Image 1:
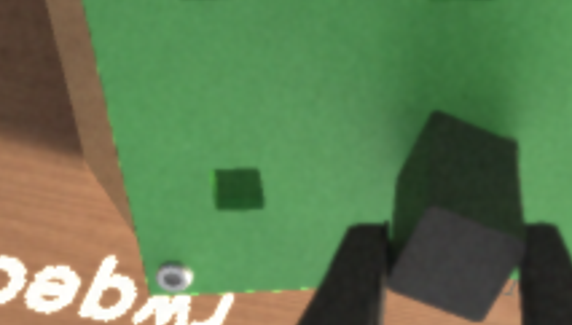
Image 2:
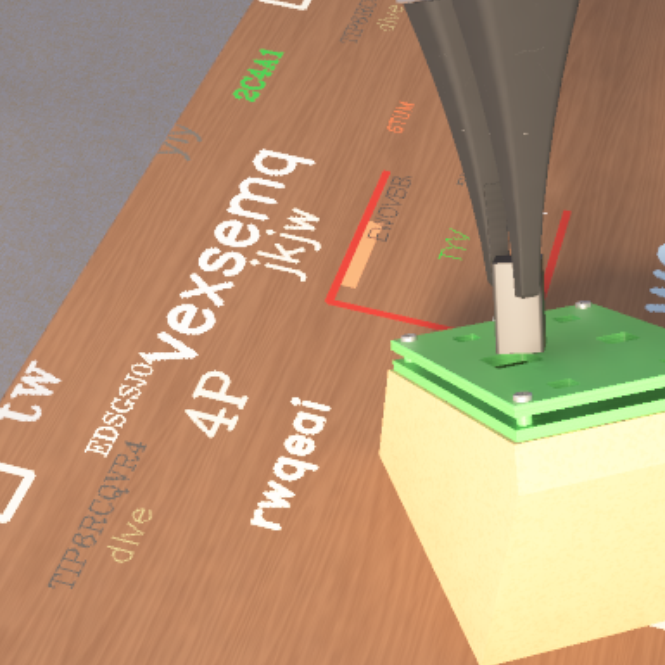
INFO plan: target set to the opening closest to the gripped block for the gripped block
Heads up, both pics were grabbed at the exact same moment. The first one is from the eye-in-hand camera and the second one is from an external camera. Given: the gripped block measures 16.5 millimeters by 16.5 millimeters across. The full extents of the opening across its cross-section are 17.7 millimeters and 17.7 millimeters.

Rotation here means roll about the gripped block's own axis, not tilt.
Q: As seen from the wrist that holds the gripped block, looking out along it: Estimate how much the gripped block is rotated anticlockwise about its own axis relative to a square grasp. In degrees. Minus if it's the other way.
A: -26
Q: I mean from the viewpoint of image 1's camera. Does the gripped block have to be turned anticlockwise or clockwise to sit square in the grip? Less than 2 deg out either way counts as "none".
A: Anticlockwise
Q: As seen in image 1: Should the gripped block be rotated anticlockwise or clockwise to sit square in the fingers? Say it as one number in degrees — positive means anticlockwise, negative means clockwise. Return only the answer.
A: +26
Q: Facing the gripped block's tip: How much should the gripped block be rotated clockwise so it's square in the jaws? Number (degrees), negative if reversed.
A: +26
